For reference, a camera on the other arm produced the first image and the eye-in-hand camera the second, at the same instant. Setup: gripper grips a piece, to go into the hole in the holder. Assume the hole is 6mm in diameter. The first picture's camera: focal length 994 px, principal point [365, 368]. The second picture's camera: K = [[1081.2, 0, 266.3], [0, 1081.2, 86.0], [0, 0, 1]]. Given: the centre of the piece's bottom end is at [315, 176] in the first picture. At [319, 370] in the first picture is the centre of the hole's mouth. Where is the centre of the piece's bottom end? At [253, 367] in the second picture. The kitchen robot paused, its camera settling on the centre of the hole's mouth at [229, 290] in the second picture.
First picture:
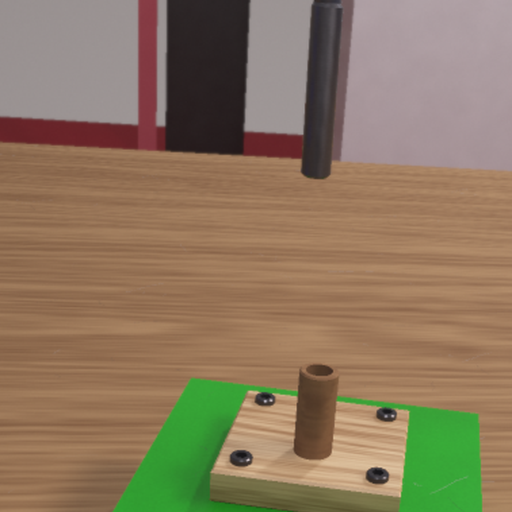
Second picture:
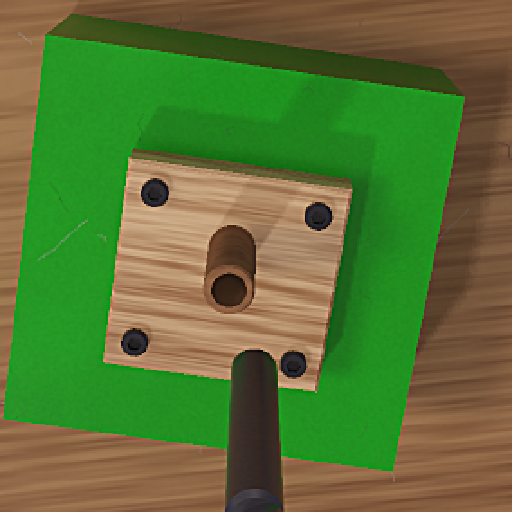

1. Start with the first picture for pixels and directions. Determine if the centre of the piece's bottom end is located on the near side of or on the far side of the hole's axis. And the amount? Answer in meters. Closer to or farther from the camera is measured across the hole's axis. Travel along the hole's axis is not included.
0.0085 m to the near side

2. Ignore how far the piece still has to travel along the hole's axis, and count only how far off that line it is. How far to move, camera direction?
8.5 mm away from the camera.

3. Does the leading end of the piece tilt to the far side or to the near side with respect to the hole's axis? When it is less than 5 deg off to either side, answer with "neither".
neither

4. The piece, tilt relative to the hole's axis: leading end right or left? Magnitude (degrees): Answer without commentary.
0 deg
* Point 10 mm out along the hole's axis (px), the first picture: [323, 328]
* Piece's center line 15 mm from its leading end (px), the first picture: [321, 96]
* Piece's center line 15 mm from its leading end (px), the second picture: [254, 430]
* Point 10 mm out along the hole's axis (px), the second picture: [227, 315]
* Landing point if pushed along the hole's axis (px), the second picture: [255, 242]
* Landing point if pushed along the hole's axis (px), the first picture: [299, 385]

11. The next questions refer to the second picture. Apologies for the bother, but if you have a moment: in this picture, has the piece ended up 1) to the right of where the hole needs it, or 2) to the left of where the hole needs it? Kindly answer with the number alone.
1

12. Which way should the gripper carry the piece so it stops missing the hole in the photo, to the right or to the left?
It should carry it to the left.
